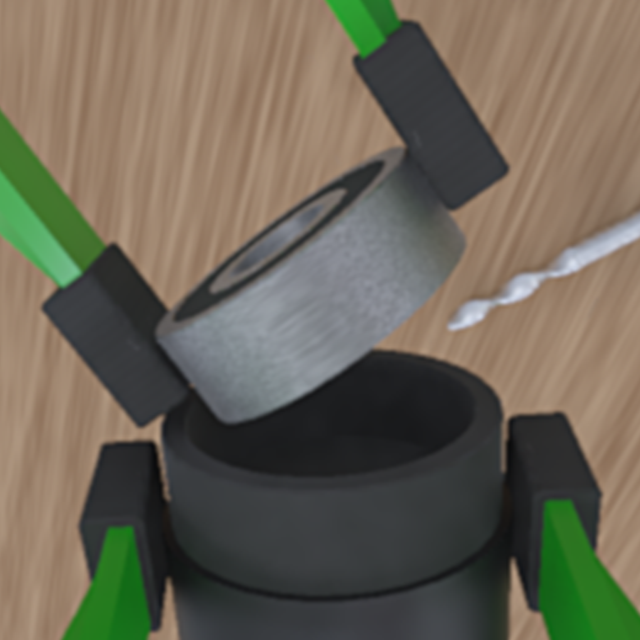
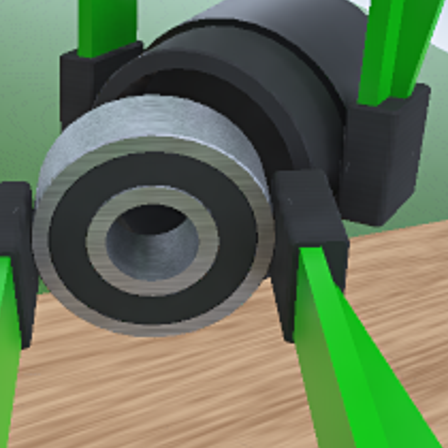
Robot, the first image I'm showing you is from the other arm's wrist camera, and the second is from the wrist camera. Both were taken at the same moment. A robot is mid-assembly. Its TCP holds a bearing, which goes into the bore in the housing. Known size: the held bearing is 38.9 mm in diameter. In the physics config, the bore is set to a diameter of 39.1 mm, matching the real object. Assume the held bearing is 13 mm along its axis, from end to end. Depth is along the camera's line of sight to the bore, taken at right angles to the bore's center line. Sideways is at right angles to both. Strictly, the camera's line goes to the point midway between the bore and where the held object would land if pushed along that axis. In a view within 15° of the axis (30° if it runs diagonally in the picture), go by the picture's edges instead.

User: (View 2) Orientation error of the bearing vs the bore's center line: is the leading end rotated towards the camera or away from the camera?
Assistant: Away

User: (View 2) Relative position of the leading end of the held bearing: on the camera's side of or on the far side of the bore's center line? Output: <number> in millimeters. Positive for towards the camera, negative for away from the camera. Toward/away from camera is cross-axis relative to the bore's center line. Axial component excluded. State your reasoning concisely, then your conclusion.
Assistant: View 2: leading end at (150, 199), bore at (192, 174)
View 1: leading end at (336, 325), bore at (328, 409)
Let g be the gap along the axis, d the offset away from view 2's camera, and s the offset downward in view 2
s ≈ -1.1 mm
In view 2 it looks 8.1 mm out along the axis: 0.6 g + 0.8 d = 8.1
In view 1 it looks 10.8 mm out along the axis: 0.91 g + 0.29 d + 0.29 s = 10.8
Solving: g = 11.8 mm, d = 1.3 mm
Final answer: -1.3

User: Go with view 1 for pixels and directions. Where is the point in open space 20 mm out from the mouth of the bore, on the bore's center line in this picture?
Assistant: (319, 264)

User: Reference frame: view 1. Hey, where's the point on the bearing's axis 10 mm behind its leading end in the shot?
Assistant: (291, 263)

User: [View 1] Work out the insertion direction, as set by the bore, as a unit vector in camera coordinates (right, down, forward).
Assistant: [0.09, 0.88, 0.46]

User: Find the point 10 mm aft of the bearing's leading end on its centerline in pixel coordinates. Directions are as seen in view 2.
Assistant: (151, 231)

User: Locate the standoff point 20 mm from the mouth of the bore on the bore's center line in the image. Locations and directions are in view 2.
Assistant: (133, 220)

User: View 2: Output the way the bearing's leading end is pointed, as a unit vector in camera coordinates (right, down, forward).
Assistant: [0.05, -0.54, 0.84]

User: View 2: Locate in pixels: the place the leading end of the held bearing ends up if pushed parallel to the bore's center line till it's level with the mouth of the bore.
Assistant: (183, 173)

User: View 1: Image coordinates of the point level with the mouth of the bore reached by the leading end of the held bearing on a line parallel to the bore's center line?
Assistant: (341, 407)
